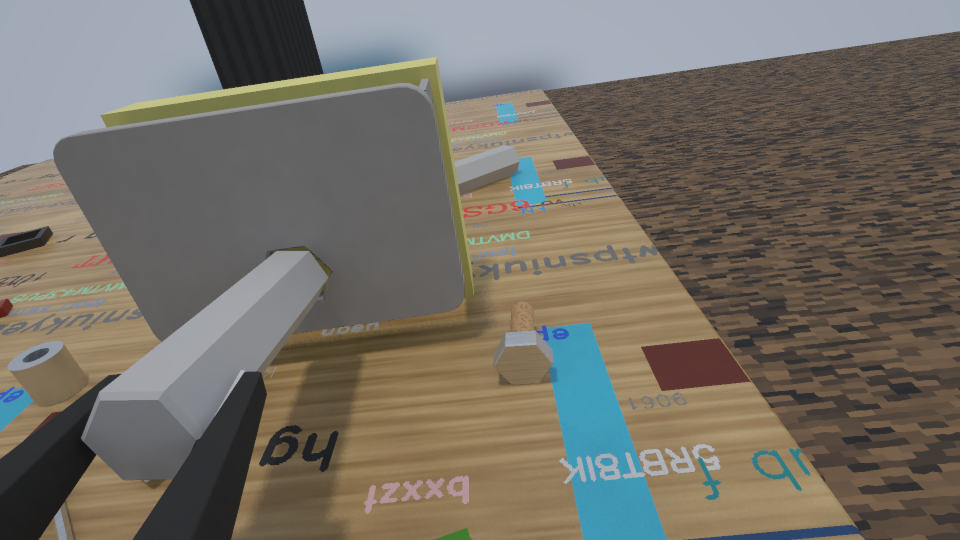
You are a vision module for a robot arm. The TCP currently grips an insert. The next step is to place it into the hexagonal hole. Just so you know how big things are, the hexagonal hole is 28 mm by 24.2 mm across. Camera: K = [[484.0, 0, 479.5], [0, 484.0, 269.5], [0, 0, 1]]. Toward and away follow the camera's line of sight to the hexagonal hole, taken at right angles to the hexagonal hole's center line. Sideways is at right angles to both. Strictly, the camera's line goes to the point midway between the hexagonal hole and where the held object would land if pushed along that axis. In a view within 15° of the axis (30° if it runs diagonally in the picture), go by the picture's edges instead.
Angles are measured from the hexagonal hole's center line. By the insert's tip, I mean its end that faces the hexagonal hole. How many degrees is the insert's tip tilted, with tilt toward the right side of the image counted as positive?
6°
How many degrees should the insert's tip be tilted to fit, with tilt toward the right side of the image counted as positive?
-6°
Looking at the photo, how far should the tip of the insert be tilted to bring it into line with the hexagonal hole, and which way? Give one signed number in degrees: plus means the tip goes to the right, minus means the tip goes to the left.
-6°
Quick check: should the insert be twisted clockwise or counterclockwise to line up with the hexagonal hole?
counterclockwise
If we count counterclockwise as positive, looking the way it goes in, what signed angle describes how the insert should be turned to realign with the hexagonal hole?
9°
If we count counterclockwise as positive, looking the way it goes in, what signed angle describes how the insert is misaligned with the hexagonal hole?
-9°
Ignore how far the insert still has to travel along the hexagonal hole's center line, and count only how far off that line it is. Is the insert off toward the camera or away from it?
toward
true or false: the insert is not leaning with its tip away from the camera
false
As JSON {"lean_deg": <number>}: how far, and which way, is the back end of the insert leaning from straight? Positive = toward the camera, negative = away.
{"lean_deg": 8}
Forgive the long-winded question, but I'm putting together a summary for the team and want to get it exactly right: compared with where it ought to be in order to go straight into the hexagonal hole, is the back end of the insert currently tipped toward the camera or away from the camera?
Toward
